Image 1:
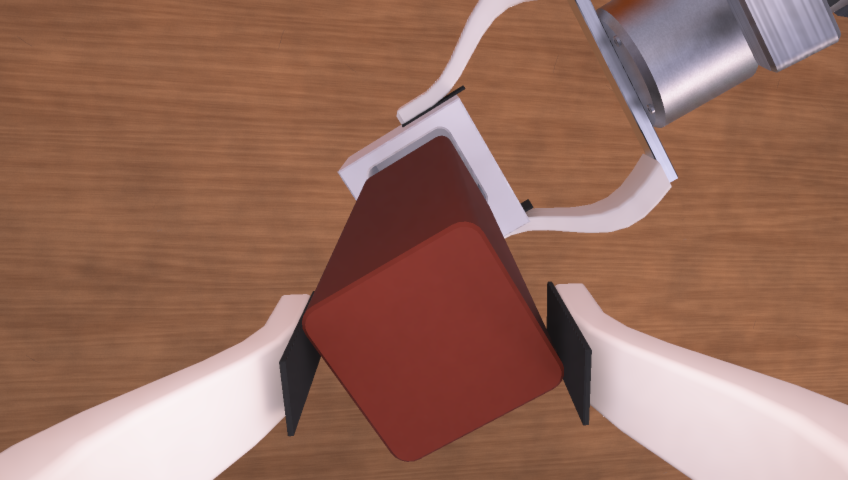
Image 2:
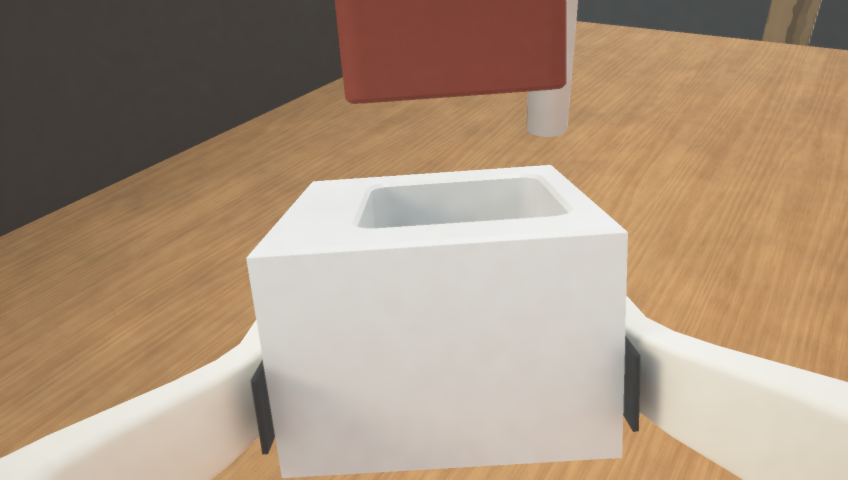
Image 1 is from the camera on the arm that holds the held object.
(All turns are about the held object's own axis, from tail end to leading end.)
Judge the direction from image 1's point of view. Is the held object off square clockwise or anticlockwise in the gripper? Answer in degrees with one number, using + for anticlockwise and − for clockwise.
29

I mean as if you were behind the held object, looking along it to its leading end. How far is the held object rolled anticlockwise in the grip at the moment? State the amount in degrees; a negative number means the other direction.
29

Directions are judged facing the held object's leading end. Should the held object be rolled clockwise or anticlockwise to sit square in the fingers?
Anticlockwise

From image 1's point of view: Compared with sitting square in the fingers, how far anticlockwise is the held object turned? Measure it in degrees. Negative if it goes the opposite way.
29
